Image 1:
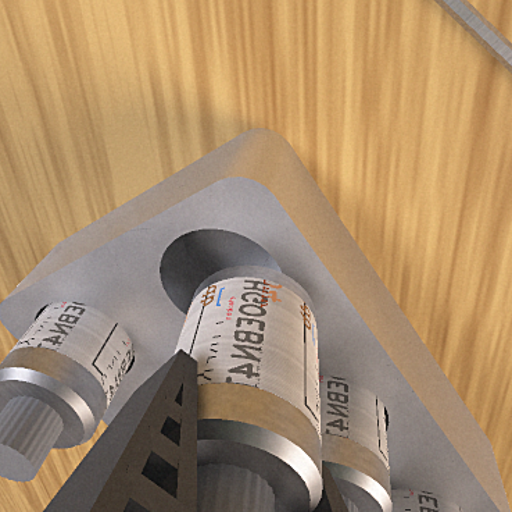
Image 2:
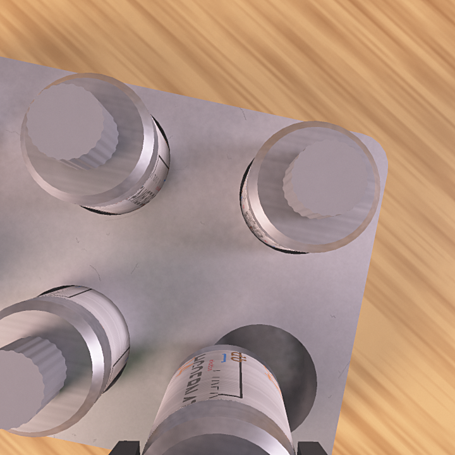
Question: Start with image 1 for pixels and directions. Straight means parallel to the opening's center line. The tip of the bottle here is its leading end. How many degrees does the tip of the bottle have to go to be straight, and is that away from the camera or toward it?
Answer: 3°, toward the camera

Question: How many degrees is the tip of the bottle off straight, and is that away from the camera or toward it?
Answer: 3°, away from the camera

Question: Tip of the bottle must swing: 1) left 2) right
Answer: 2

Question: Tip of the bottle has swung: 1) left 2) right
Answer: 1

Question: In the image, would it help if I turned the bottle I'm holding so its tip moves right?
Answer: Yes

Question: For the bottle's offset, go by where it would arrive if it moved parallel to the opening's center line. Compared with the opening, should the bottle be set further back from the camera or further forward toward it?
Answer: Further forward

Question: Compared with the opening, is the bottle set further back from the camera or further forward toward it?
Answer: Further back

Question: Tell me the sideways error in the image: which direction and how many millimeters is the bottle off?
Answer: Right, 10 mm

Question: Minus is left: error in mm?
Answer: 10 mm
